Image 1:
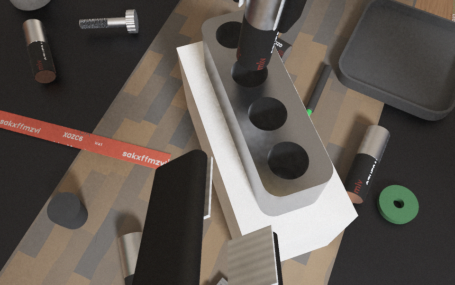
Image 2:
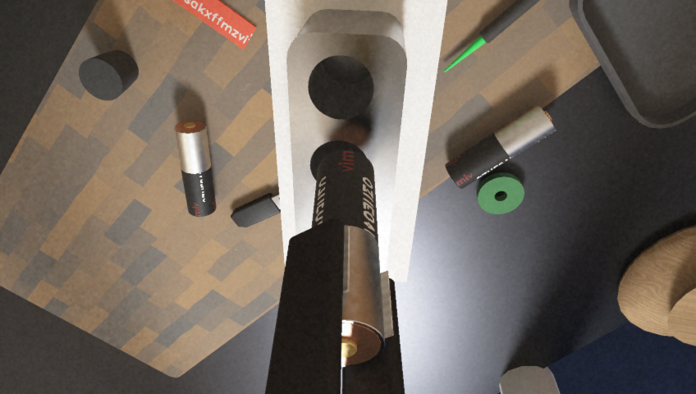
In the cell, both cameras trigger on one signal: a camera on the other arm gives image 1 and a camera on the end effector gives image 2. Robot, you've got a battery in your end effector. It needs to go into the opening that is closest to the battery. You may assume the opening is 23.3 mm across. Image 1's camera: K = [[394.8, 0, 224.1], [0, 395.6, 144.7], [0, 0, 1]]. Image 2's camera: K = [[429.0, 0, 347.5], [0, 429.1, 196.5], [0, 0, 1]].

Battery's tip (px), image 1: (253, 56)
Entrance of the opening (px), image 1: (249, 72)
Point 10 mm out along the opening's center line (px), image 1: (250, 62)
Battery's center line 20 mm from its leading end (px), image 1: (258, 35)
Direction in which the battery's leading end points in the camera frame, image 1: [-0.08, 0.36, 0.93]
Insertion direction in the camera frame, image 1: [0.01, 0.44, 0.90]
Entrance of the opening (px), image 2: (339, 167)
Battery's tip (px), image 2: (345, 173)
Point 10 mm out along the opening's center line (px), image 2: (336, 180)
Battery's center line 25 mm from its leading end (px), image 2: (344, 219)
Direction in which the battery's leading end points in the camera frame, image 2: [0.01, -0.64, 0.77]
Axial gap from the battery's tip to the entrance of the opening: 10.0 mm
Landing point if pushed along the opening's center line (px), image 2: (347, 159)
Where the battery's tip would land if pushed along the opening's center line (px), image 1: (252, 66)
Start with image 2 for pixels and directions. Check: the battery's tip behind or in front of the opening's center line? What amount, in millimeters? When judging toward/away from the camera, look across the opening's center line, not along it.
In front, 3.8 mm
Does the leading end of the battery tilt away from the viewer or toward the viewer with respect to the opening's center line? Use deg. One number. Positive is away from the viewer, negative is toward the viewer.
-5
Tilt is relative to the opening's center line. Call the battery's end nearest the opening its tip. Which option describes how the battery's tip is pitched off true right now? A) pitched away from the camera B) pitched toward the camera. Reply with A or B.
B
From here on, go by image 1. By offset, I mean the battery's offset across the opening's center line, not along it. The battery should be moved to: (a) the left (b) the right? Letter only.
a
